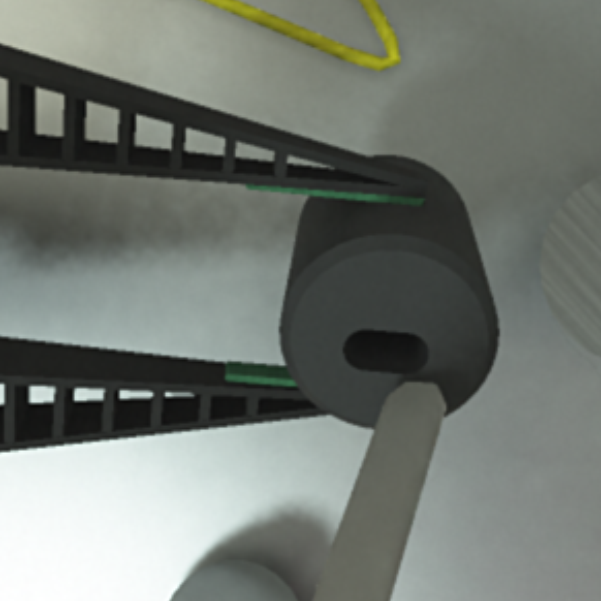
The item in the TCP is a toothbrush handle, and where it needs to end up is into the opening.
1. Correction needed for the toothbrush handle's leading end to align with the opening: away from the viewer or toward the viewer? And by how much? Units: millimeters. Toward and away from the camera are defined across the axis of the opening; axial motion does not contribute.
Toward, 5.5 mm
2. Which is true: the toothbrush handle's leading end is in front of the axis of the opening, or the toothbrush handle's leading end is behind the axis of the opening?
Behind
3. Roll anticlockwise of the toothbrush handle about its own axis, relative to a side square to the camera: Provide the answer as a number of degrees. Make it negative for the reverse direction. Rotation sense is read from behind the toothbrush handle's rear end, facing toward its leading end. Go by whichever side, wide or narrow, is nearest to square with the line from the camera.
23
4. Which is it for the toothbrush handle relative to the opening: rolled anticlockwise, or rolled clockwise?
Anticlockwise
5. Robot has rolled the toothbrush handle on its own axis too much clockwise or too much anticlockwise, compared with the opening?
anticlockwise
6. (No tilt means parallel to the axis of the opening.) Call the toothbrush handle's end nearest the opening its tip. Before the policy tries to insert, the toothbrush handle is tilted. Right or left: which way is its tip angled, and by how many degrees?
Right, 16 degrees
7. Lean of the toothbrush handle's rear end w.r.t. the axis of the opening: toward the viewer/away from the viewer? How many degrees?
Away, 12°
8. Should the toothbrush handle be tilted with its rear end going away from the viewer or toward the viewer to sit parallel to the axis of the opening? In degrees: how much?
Toward, 12°
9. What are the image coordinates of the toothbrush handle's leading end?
[420, 387]
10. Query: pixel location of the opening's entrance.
[385, 352]
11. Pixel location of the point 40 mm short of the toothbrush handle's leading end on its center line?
[354, 589]
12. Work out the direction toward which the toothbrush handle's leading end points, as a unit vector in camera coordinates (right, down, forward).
[0.34, -0.55, 0.77]
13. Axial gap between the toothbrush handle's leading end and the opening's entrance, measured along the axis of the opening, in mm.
2.5 mm
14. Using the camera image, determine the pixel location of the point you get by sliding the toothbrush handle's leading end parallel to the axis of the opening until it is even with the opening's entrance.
[420, 379]
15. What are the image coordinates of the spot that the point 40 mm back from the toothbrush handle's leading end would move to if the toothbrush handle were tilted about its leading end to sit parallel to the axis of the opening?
[437, 547]
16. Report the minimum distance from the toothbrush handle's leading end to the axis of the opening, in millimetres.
7.7 mm
